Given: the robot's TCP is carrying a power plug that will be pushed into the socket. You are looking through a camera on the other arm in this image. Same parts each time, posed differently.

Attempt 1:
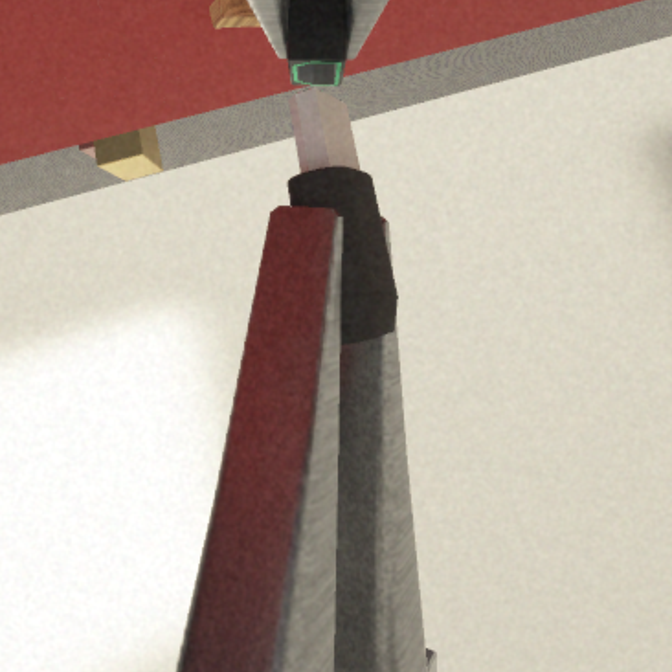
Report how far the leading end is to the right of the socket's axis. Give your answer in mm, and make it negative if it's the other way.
-0.1
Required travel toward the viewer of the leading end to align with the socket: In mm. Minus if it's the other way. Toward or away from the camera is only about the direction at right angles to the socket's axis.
5.5

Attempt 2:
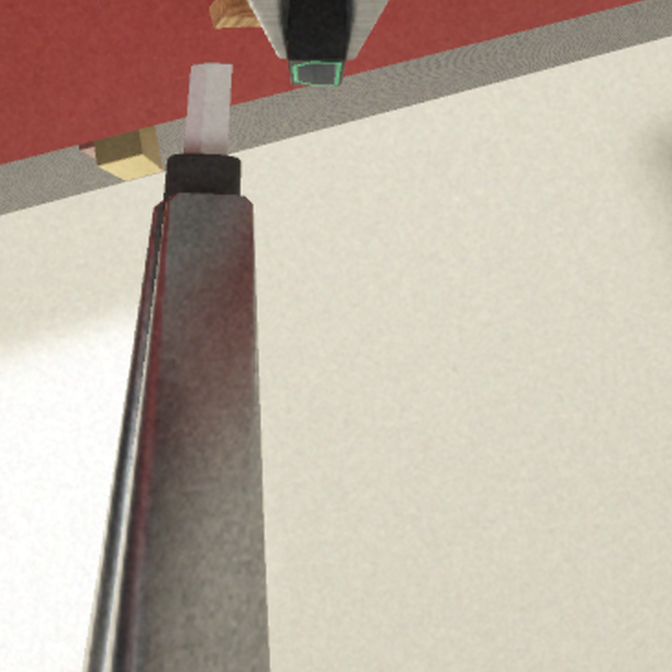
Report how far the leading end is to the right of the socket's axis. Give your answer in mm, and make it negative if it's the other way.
-22.9
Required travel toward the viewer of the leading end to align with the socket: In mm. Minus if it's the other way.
-8.8

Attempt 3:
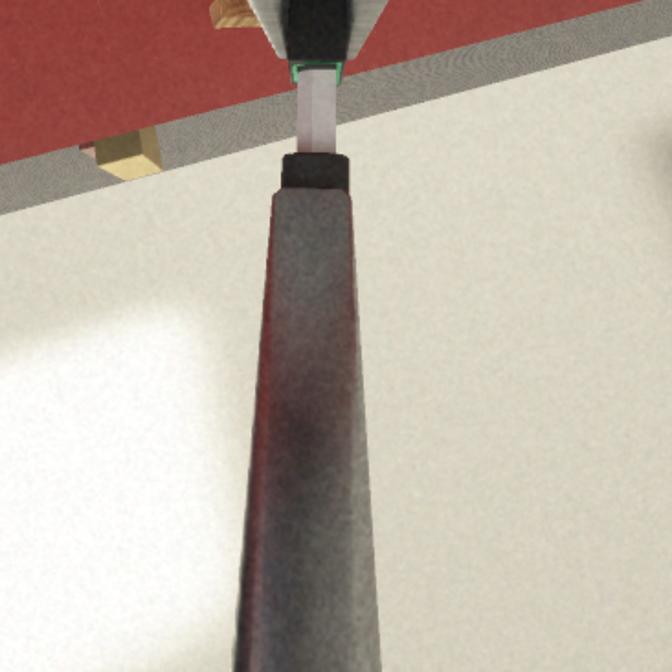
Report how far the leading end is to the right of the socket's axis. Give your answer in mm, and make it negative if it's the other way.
0.0
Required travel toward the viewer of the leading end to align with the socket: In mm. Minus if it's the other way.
0.0

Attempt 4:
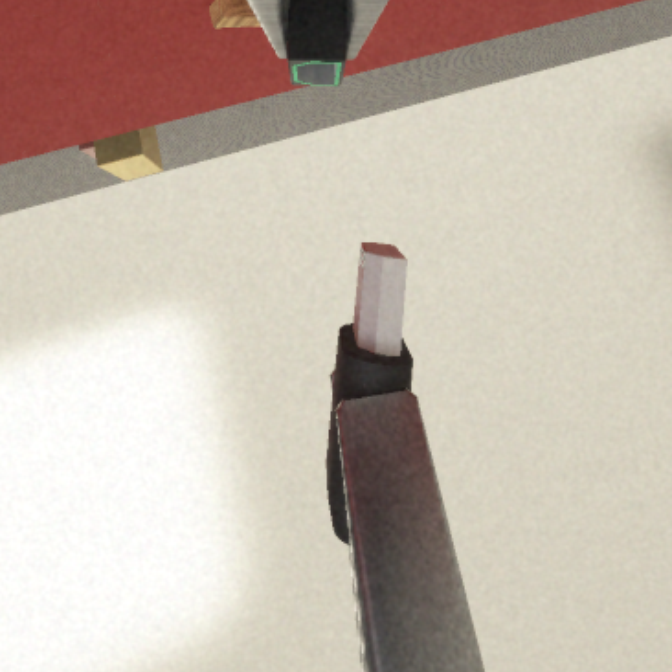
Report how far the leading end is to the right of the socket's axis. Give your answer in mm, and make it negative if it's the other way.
14.1
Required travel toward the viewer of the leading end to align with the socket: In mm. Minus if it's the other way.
5.5

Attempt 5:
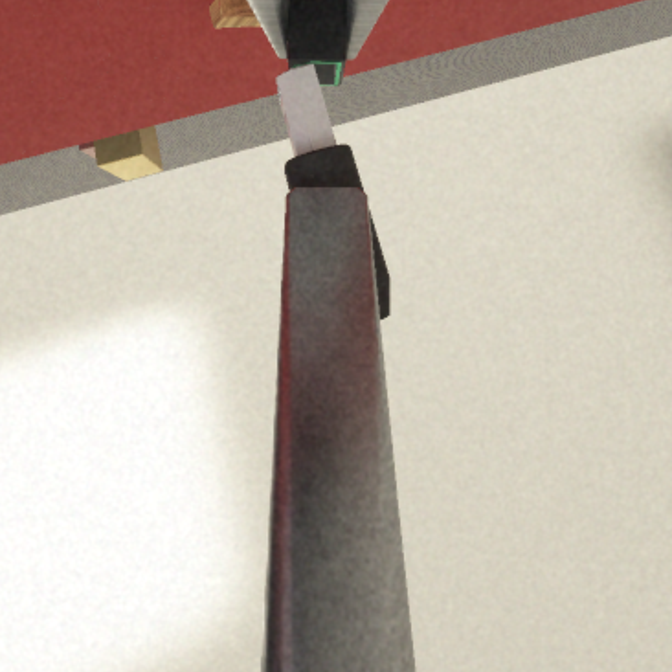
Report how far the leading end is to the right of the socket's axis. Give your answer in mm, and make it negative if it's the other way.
-5.0
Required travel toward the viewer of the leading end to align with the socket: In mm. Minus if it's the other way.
-2.1

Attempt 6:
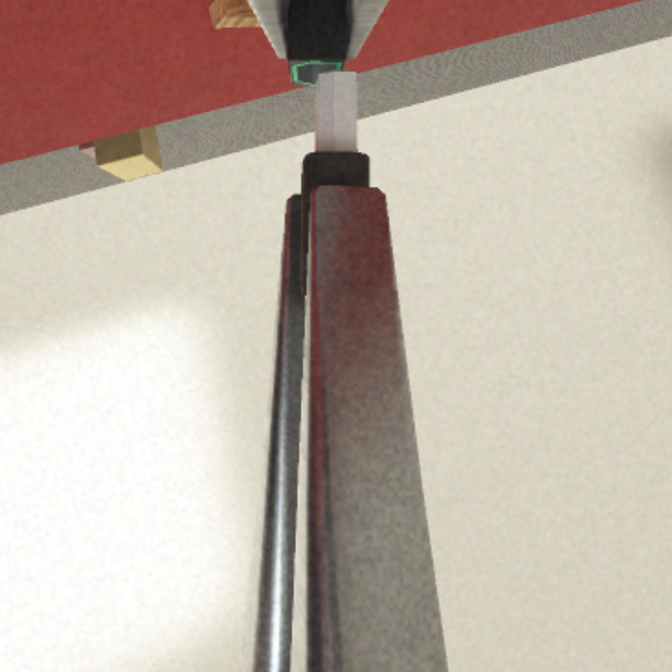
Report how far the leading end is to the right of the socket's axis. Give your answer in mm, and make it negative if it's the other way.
4.1
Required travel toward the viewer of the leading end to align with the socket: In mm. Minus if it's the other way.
4.8

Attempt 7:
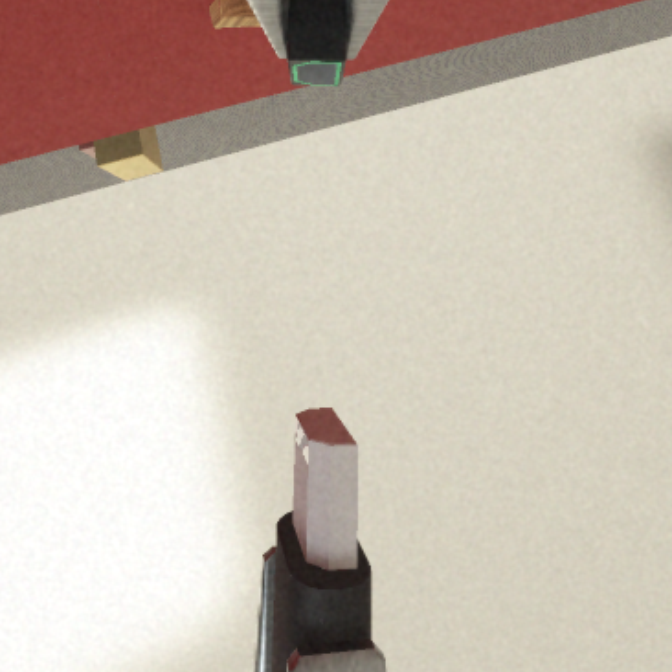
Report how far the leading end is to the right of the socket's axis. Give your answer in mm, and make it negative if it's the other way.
1.9
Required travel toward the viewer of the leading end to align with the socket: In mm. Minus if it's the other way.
-1.1

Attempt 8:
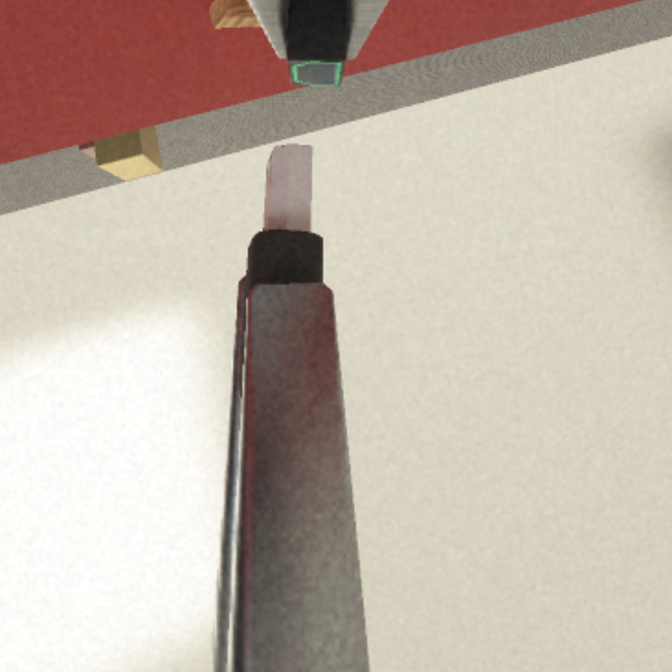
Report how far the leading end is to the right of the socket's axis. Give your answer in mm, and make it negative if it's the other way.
-6.1
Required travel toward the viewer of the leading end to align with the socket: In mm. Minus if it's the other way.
4.0
